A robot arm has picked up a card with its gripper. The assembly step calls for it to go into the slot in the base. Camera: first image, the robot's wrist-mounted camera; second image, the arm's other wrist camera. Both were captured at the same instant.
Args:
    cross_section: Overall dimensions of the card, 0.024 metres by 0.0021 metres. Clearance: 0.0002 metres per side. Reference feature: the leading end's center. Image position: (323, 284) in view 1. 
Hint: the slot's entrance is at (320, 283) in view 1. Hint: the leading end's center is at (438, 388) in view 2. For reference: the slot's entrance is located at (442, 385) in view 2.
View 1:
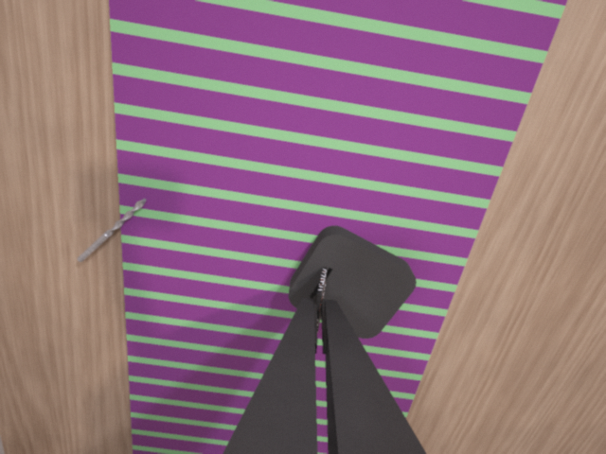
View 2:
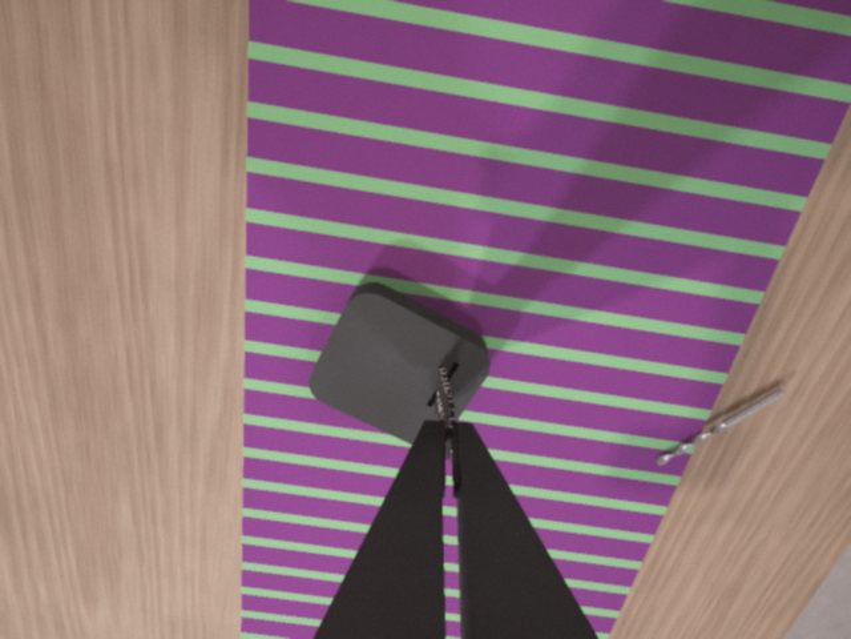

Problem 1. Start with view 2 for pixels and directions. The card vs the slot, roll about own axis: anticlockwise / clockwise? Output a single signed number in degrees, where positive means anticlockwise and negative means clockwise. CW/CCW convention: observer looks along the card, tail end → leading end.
26
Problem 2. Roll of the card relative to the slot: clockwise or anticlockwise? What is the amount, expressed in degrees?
Anticlockwise, 26°
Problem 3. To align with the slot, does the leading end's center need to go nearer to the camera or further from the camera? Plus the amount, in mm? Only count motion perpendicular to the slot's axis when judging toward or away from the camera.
Nearer, 0.6 mm
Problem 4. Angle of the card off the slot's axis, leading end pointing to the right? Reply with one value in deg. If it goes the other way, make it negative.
-7
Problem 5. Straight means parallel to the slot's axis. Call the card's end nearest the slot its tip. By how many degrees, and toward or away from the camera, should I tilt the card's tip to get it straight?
3 degrees, away from the camera.
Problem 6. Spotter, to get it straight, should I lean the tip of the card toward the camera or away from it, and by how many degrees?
Away from the camera, 3°
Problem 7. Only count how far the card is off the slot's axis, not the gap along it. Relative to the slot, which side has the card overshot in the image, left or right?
Left
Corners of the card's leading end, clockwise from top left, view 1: (323, 266), (327, 267), (323, 301), (320, 301)
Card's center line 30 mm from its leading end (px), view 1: (318, 311)
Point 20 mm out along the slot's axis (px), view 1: (321, 302)
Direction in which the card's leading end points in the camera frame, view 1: [0.15, -0.35, 0.92]
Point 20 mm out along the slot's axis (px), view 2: (443, 410)
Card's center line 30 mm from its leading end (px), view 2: (449, 431)
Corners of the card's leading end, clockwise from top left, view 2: (438, 364), (443, 364), (439, 411), (434, 411)
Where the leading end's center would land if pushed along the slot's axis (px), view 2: (438, 386)
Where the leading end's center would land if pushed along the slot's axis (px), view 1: (323, 282)
